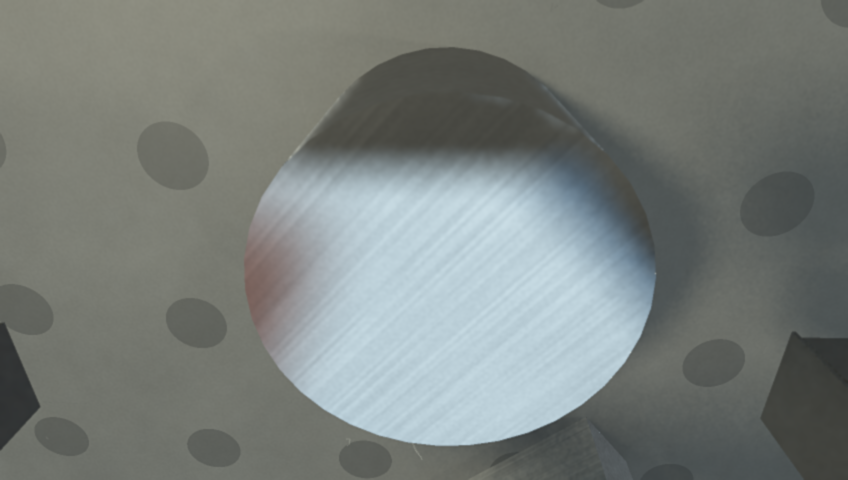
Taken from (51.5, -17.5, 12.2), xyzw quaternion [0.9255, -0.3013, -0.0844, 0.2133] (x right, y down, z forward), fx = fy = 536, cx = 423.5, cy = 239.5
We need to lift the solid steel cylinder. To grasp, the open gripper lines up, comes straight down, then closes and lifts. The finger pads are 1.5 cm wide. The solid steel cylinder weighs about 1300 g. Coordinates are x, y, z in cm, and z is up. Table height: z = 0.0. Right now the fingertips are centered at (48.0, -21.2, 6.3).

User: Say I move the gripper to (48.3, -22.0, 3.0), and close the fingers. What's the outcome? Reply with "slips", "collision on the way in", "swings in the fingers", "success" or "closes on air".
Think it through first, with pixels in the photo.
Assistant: Open fingertips: (178, 281) and (712, 286)
Their height above the table: 3.0 cm
Way in: clear.
The fingers overlap it by 1.8 cm from their tips.
Width at the pads: 6.4 cm
Once gripped, the pads press on it head-on.
Weight: about 1300 g
Center of mass: (445, 233), 0.8 cm horizontally from the middle of where it's gripped
The pads can hold that.
Answer: success

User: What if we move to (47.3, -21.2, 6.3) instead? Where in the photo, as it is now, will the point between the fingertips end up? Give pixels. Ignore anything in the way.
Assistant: (355, 392)

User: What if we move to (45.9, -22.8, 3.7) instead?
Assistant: (372, 387)

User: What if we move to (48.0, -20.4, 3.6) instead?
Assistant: (379, 248)

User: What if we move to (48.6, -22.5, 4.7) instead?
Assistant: (472, 344)
